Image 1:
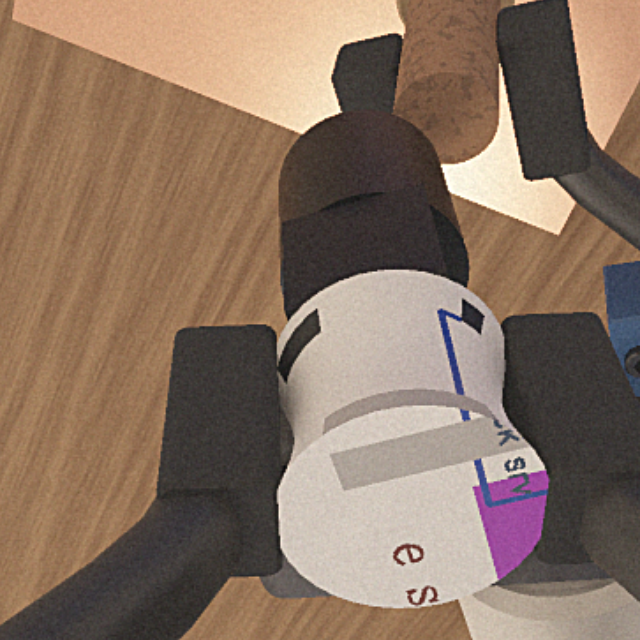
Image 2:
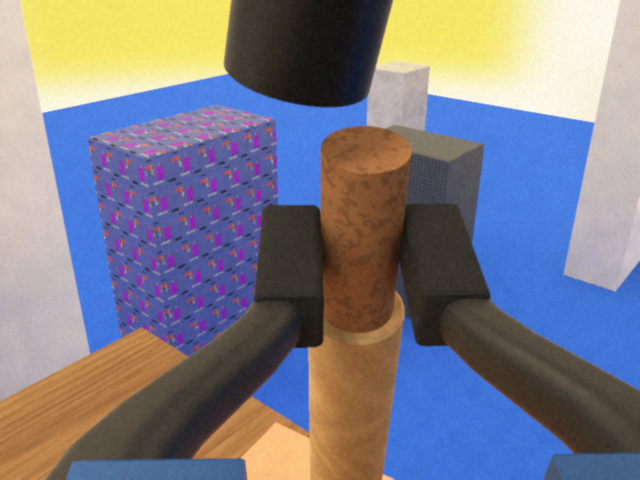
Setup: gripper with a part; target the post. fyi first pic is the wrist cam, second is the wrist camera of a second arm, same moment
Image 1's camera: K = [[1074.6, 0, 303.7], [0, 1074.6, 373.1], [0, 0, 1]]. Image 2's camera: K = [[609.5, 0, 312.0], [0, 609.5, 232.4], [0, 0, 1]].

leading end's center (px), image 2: (297,77)
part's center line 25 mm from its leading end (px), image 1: (377,296)
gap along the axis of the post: 0.011 m
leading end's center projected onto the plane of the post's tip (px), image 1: (369,135)
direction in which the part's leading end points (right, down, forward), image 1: [-0.03, -0.60, 0.80]

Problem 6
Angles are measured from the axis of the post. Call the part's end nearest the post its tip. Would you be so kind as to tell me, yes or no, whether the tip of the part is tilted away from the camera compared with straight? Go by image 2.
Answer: No

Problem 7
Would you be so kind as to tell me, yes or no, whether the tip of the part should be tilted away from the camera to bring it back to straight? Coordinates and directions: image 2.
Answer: Yes
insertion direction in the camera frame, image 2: [0.00, 0.77, 0.63]
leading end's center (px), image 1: (360,186)
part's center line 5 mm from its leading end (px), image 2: (303,40)
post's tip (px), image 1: (445,120)
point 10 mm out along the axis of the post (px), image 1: (441,165)
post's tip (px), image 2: (366,148)
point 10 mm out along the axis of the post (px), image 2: (369,85)

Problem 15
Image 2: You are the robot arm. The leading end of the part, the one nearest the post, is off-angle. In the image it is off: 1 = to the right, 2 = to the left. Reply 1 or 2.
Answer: 2
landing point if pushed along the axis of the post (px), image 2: (298,149)

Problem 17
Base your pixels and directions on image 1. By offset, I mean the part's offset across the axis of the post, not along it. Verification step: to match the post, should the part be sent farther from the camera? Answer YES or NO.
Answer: NO
